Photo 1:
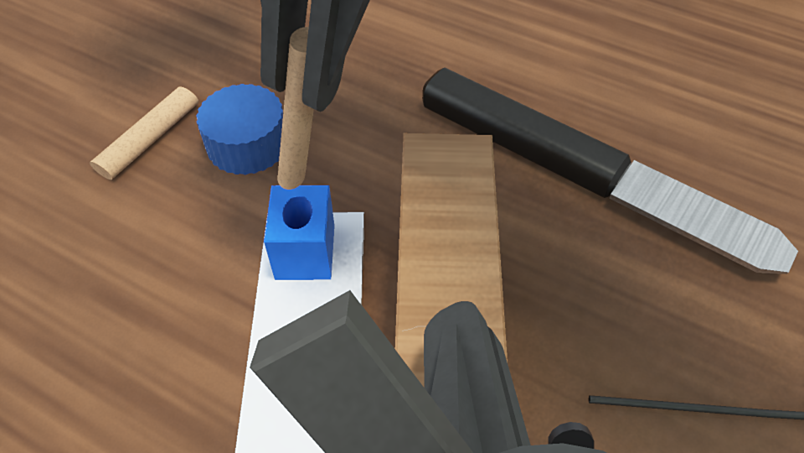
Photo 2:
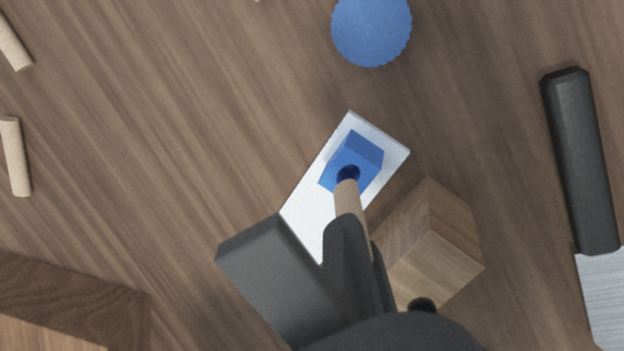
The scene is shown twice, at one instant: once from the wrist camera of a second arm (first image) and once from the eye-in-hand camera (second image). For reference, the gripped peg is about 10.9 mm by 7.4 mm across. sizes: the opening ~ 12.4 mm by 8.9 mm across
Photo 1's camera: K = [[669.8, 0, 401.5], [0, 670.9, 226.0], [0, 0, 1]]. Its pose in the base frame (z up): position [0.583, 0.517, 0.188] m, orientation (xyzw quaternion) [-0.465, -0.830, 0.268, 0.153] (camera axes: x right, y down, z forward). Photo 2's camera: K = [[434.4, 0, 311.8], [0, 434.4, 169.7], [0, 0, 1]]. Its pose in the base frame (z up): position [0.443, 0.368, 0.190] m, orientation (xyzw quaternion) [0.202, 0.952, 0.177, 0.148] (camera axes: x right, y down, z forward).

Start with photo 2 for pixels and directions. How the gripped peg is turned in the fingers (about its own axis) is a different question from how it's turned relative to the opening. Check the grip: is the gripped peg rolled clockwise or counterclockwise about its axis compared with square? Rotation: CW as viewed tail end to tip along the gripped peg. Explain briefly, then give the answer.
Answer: Across its tip, its midline runs from (335, 198) to (355, 180)
Square in the fingers, that would run from (333, 196) to (357, 183)
So it's rolled about 14° counterclockwise
Answer: Counterclockwise
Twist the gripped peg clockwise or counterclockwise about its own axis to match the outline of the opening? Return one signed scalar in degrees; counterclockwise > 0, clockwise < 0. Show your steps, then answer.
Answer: Across its tip, its midline runs from (335, 198) to (355, 180)
Matched to the opening, that would run from (337, 200) to (353, 178)
So it's rolled about 13° clockwise
Answer: 13
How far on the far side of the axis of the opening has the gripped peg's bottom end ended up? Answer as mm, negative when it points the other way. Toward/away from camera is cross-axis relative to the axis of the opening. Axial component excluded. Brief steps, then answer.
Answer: Photo 2: tip at (345, 189), opening at (348, 176)
Photo 1: tip at (291, 176), opening at (297, 212)
Let g be the gap along the axis, d the offset away from photo 2's camera, and s the offset to the right in photo 2
s ≈ 0.4 mm
In photo 2 it looks 5.0 mm out along the axis: 0.43 g + 0.9 d = 5.0
In photo 1 it looks 10.4 mm out along the axis: 0.62 g - 0.79 d + 0.05 s = 10.4
Solving: g = 14.8 mm, d = -1.5 mm
Answer: -1.5
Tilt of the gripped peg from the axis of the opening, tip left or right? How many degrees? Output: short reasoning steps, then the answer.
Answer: Tip at (345, 189)
10 mm back along its center line: (347, 202)
If it were straight, that would be at (341, 201)
The difference has a component of 5.9 px right
At about 2.77 px/mm, that's 5.9 / 2.77 = 2.1 mm
Its tail end leans asin(2.1 / 10) = 12° that way, so its tip points left
Answer: 12 deg left
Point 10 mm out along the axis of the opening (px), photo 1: (293, 191)
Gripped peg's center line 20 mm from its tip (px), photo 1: (297, 123)
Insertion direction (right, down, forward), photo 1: [0.00, 0.59, 0.81]
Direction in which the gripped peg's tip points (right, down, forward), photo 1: [-0.20, 0.65, 0.74]
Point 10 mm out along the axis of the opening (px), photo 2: (344, 187)
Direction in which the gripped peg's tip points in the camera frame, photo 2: [0.00, -0.43, 0.90]
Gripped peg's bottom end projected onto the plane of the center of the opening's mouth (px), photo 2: (350, 174)
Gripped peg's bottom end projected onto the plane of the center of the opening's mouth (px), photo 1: (297, 207)
